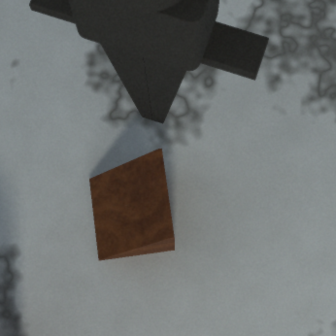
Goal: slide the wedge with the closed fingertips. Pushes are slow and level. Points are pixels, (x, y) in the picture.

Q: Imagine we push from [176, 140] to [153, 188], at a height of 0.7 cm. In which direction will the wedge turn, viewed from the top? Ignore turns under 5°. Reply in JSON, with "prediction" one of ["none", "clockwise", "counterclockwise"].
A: {"prediction": "none"}
